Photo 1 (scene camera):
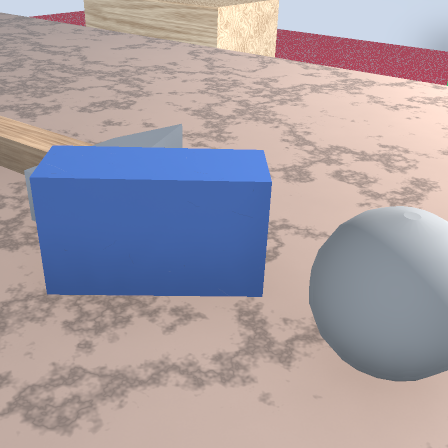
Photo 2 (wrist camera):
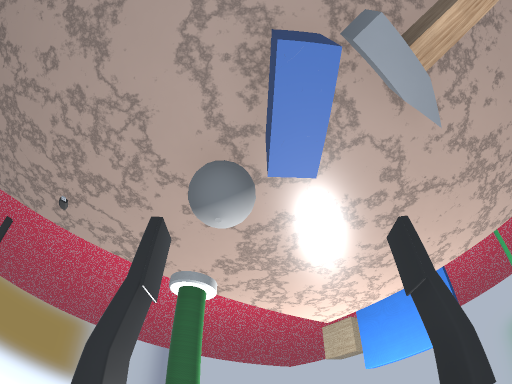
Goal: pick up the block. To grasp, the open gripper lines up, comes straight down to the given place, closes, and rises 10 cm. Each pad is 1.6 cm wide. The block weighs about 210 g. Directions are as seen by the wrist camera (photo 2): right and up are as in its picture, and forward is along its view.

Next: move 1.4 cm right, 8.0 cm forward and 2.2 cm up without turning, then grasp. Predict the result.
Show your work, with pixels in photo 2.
Open fingertips: (222, 183) and (356, 184)
Their height above the table: 7.0 cm
Way in: clear.
Between the pads: nothing. They close 0.9 cm short of it.
Answer: The fingers miss it, and close on air.

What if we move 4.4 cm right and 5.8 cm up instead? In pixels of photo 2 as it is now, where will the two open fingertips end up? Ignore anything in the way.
(266, 96) and (450, 116)

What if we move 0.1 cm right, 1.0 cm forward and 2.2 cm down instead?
(179, 268) and (381, 265)

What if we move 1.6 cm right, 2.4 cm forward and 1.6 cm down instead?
(213, 253) and (393, 248)

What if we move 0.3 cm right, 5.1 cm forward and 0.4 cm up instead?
(198, 211) and (357, 211)
